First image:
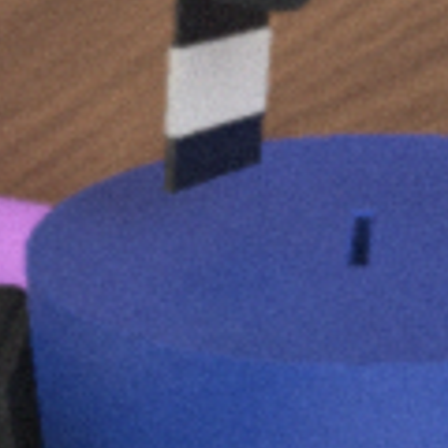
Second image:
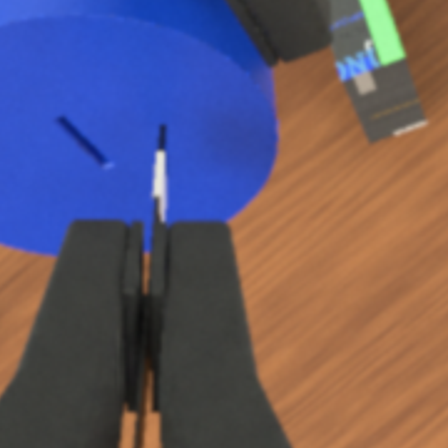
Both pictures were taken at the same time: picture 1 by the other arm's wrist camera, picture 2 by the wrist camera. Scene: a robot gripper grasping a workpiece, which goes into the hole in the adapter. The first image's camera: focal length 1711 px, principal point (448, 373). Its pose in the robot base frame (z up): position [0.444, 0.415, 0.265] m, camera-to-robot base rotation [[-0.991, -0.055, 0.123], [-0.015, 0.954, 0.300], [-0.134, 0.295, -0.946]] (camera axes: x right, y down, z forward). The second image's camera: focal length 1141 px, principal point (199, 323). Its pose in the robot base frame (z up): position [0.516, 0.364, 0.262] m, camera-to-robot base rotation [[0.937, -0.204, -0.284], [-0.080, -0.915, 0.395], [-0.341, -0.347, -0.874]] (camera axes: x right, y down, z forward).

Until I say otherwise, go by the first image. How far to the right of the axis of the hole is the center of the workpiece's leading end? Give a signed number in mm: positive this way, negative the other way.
-10.1

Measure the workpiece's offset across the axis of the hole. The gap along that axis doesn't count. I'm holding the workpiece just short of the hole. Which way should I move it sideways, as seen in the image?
Right.

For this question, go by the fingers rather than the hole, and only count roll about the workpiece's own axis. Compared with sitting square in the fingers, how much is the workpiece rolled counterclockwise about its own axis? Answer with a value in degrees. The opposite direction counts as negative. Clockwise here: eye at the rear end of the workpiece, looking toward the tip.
0

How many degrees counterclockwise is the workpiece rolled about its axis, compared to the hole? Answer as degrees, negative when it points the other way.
-29

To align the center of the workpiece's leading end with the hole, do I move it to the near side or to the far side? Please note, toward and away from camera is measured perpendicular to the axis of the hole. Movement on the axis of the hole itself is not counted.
near side

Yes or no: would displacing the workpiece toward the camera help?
Yes

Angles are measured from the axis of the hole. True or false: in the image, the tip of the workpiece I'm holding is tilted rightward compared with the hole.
False

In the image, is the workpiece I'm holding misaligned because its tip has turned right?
No
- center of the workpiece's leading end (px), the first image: (213, 176)
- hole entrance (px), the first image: (359, 237)
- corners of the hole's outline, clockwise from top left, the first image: (354, 213), (371, 213), (364, 264), (346, 264)
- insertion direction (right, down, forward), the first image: [0.00, 0.91, 0.41]
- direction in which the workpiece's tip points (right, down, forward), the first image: [-0.11, 0.91, 0.40]
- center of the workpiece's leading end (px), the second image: (163, 149)
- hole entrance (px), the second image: (84, 143)
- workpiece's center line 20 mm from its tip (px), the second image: (151, 294)
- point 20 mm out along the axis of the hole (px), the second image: (82, 277)
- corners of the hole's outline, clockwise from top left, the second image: (55, 120), (63, 117), (111, 164), (103, 167)
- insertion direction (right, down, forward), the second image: [-0.04, -0.87, 0.49]
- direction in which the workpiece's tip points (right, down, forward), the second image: [0.06, -0.90, 0.44]
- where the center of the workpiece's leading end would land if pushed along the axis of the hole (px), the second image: (163, 124)
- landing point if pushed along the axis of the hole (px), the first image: (216, 228)
